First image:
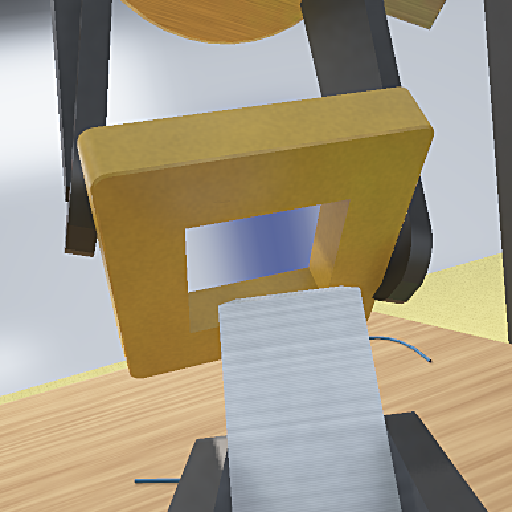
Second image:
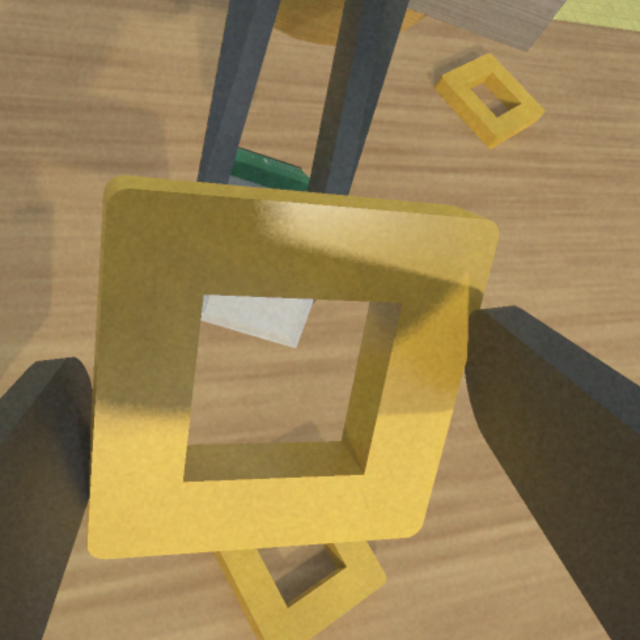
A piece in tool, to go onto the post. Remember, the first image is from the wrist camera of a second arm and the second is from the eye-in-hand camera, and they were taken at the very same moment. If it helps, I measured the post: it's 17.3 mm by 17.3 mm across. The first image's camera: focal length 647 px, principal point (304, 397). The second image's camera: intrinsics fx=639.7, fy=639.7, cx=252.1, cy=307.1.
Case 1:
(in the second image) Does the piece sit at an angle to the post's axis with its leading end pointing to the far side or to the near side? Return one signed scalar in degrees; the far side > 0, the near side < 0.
-6
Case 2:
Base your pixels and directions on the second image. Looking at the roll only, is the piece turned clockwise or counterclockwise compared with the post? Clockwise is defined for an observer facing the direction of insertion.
Counterclockwise
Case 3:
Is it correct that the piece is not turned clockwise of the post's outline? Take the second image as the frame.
Yes
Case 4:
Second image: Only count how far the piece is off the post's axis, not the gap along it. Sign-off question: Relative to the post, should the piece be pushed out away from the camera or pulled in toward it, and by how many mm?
In toward the camera, 7.0 mm
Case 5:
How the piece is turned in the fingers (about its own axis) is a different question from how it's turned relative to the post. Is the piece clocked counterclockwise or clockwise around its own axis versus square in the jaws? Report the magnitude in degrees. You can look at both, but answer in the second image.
Clockwise, 15 degrees
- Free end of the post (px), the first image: (292, 321)
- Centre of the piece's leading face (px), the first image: (264, 270)
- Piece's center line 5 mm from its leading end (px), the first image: (254, 246)
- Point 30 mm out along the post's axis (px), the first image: (271, 158)
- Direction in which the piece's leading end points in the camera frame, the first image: [0.35, 0.84, -0.42]
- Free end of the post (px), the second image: (260, 284)
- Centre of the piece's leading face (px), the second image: (272, 363)
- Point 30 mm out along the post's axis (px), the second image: (270, 362)
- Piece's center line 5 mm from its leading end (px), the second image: (284, 381)
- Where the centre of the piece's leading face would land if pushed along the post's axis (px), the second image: (268, 329)
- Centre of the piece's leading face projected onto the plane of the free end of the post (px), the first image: (272, 348)
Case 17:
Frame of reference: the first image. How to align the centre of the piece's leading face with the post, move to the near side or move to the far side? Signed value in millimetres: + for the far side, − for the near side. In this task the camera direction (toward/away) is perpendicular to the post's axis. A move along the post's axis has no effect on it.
-6.3
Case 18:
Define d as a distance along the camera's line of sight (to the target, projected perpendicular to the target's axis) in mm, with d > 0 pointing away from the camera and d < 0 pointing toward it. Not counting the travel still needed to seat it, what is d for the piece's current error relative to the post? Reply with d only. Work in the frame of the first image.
6.3
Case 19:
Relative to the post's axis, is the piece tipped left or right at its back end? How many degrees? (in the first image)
Left, 14 degrees
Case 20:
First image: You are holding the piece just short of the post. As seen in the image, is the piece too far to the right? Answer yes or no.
No
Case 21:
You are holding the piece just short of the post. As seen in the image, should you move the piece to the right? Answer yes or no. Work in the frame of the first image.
Yes
